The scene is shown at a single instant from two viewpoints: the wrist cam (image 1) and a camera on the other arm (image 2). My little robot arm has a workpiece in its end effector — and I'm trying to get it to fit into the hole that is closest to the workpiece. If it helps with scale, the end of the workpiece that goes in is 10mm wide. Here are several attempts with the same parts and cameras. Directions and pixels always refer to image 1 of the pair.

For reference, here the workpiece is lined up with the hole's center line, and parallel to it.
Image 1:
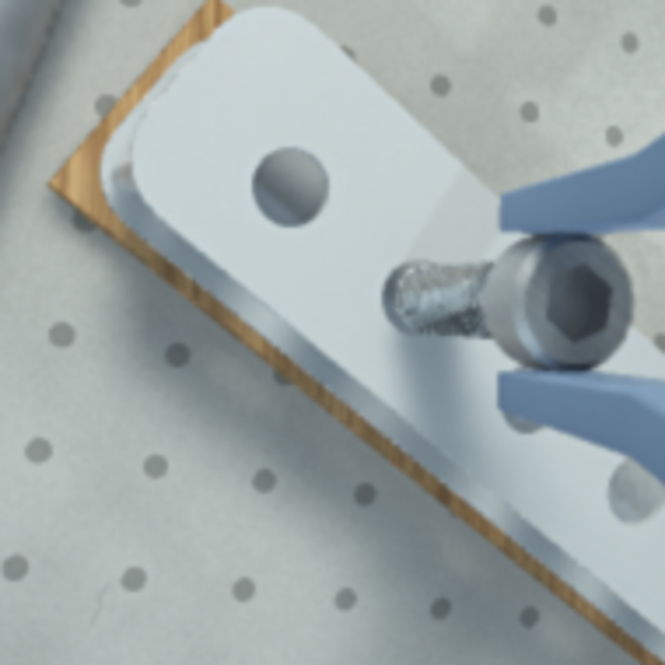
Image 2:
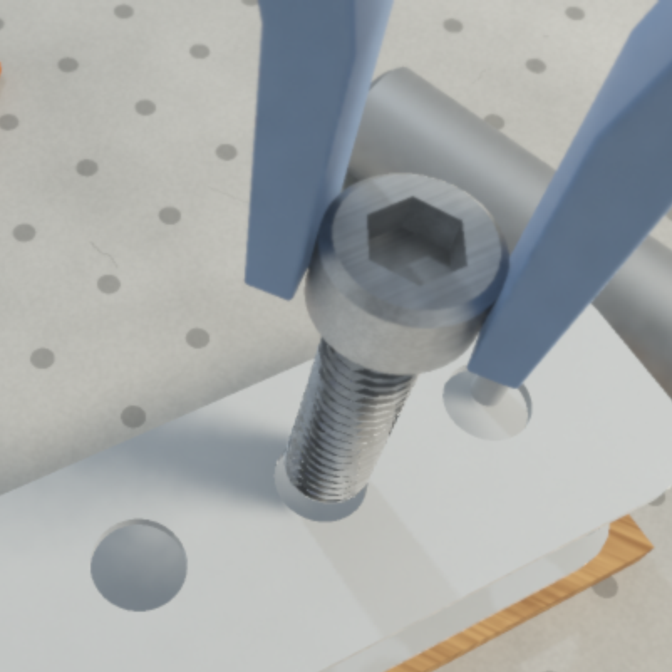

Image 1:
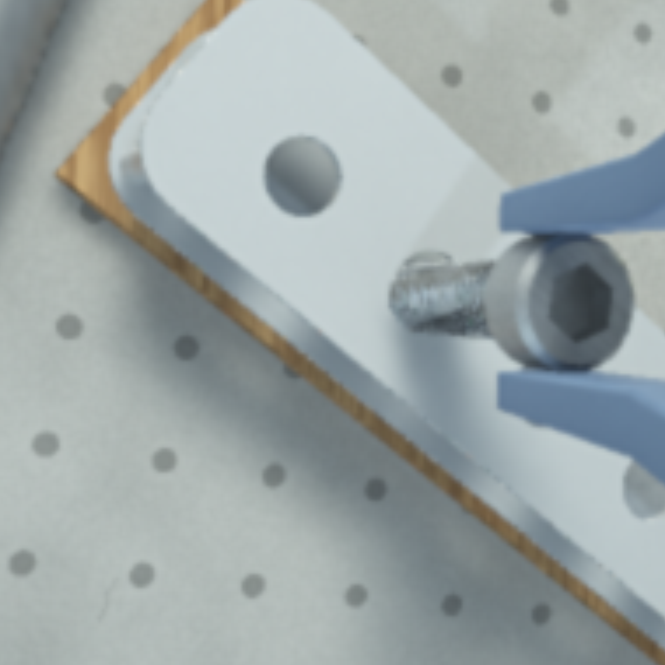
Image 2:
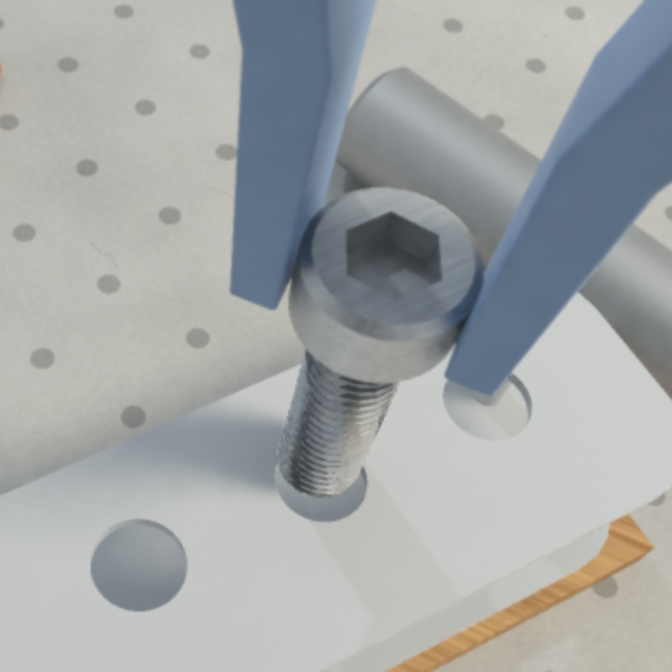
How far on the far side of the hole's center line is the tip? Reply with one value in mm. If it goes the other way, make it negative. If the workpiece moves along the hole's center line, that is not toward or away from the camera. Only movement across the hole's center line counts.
-1.9

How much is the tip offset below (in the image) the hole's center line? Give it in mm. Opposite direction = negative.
+1.1

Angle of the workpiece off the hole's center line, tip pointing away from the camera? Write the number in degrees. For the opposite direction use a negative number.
-2
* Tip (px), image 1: [418, 297]
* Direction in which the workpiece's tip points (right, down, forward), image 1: [-0.46, -0.03, 0.89]

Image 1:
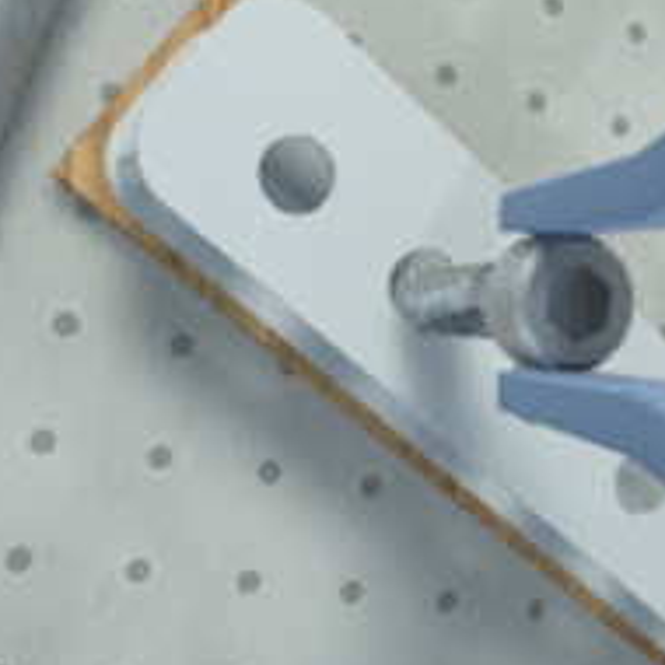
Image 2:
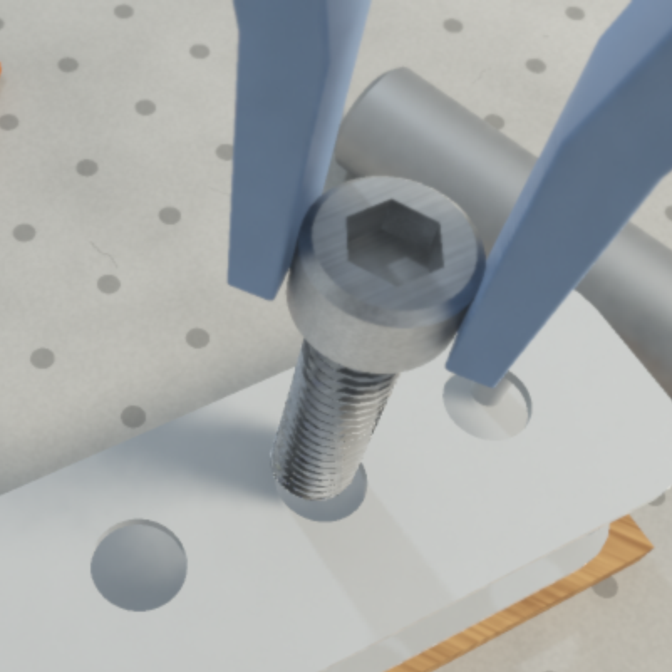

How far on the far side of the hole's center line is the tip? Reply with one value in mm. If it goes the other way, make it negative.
-0.3

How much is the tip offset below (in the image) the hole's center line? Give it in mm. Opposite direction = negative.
+1.6

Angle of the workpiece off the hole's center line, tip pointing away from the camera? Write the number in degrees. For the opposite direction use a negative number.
0
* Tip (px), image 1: [427, 298]
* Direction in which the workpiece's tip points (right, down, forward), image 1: [-0.43, -0.02, 0.90]

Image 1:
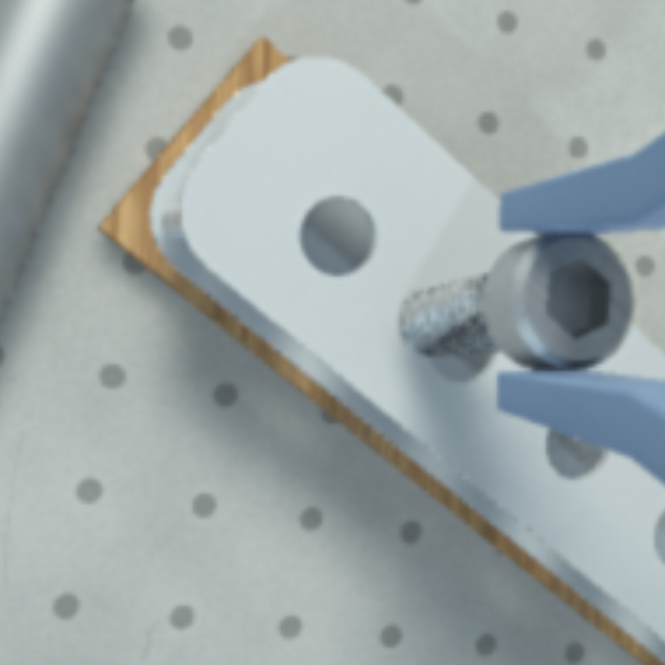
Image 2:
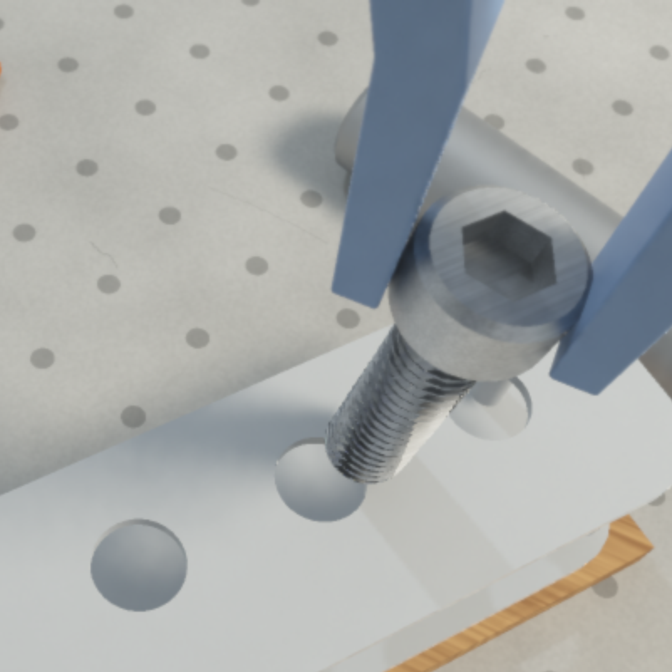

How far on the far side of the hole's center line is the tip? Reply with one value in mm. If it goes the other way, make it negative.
-6.0

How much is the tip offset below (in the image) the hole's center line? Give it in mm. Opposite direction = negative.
-2.5

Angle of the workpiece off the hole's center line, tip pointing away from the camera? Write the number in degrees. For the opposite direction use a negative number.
-1
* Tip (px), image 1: [429, 322]
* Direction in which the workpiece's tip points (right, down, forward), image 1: [-0.42, 0.07, 0.90]
